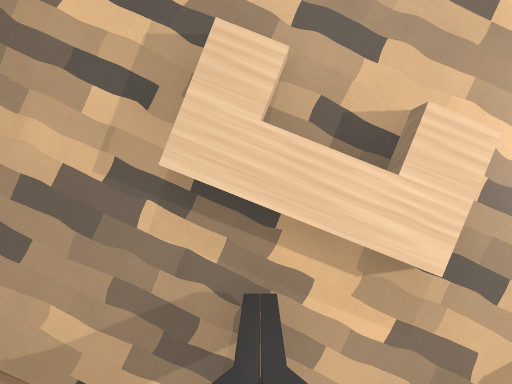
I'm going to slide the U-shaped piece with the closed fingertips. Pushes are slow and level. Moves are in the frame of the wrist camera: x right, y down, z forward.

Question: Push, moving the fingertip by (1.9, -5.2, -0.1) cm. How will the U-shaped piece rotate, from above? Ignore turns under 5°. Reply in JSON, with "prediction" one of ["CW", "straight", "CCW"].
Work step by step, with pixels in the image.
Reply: The push goes from (260, 311) to (308, 182).
In the image, it goes mostly up.
The center of mass is at (321, 160).
The push's line passes through the center of mass.
Pushing up, through the center of mass, slides it with almost no turn.
Answer: {"prediction": "straight"}

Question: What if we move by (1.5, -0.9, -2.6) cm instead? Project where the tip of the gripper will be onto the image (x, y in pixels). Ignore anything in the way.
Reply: (307, 309)
